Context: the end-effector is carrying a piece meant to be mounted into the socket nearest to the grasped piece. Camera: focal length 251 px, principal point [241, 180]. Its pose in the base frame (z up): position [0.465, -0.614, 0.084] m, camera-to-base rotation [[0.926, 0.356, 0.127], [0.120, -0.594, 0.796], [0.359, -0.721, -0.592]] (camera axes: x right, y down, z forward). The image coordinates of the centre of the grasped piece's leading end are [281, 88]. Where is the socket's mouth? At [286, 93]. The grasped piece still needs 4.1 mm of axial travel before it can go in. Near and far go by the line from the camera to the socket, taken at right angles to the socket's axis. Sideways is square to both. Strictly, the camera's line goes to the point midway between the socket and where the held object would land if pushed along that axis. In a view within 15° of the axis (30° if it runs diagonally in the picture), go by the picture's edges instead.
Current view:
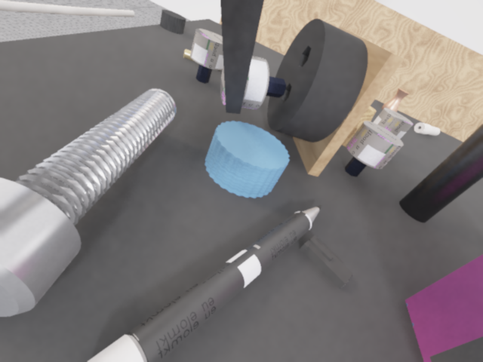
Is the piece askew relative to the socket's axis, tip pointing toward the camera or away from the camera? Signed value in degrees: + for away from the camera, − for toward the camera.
9

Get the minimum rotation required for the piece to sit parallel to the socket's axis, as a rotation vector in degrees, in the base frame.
[-1, 6, -11]

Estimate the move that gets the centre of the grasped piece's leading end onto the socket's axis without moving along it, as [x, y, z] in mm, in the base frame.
[0.2, -0.9, -1.5]

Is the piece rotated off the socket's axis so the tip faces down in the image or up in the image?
up

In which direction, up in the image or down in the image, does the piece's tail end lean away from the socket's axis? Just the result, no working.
down

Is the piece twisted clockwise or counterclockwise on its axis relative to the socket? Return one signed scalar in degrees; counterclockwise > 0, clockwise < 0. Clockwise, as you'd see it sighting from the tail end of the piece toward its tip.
-16

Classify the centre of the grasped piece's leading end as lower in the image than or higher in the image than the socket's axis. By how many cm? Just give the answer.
higher, 0.17 cm

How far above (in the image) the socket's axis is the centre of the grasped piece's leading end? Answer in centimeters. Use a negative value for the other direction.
0.17

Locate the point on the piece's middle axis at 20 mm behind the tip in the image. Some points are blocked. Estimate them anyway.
[254, 83]

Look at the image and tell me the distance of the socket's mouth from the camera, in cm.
18.3 cm

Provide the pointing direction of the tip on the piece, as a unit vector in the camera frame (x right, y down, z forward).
[0.93, 0.03, 0.36]

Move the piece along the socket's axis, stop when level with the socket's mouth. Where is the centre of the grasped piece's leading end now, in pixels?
[287, 90]

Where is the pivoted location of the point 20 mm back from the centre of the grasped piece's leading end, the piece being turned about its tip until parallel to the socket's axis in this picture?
[254, 78]

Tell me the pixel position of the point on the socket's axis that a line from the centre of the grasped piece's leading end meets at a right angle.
[281, 91]

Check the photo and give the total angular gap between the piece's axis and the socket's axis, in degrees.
13 degrees
